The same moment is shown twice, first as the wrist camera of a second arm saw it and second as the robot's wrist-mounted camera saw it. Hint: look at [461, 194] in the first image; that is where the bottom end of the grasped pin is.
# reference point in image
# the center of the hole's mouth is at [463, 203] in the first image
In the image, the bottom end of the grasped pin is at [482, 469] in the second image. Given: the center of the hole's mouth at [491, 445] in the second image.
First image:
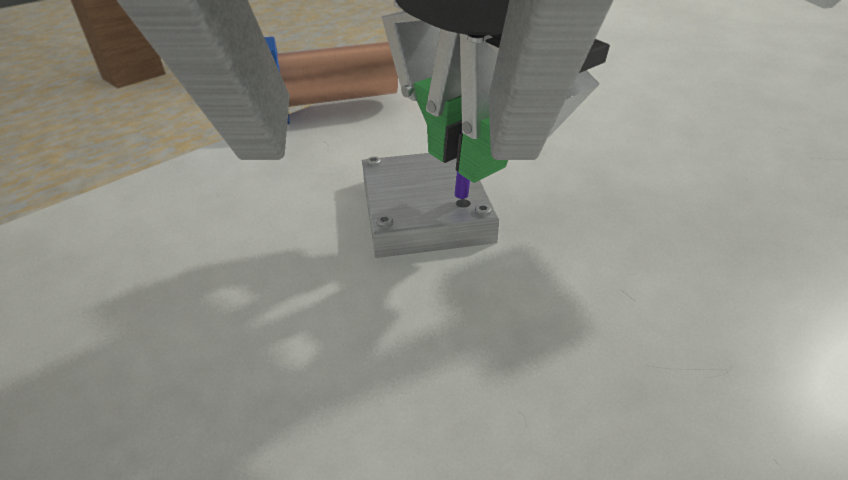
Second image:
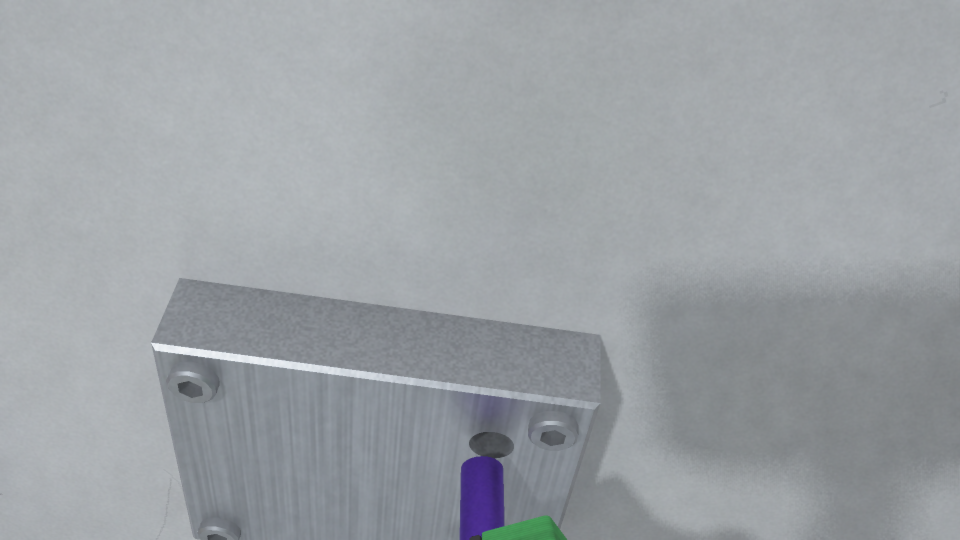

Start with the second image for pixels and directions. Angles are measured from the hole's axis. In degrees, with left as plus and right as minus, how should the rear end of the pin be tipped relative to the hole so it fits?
+5°
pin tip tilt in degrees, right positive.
-5
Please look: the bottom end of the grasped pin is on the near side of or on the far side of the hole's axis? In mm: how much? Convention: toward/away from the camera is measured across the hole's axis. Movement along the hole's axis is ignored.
1 mm to the far side
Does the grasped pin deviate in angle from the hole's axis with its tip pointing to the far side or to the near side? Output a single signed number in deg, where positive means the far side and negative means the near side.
3
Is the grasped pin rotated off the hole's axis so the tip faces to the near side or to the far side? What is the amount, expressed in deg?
3° to the far side
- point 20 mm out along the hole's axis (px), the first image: [464, 161]
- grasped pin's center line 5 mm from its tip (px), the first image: [462, 185]
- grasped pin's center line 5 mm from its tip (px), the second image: [482, 499]
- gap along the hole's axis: 4 mm
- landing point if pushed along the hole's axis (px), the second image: [484, 446]
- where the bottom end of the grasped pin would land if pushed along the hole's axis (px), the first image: [461, 202]
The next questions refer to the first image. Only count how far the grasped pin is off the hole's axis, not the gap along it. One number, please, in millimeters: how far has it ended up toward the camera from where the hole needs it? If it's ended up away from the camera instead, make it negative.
-1 mm
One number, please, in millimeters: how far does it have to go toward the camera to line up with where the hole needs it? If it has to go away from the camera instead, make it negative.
+1 mm
